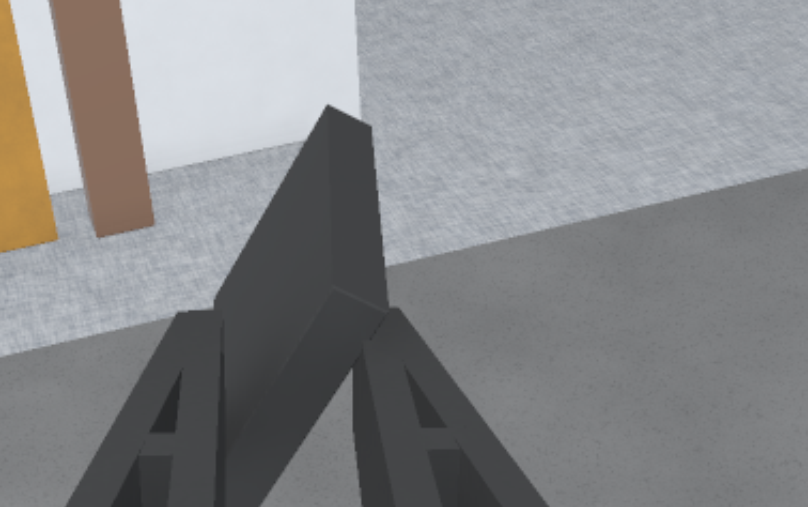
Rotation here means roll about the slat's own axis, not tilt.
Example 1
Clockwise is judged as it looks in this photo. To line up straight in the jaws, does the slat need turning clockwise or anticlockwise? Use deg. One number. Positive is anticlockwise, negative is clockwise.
+28
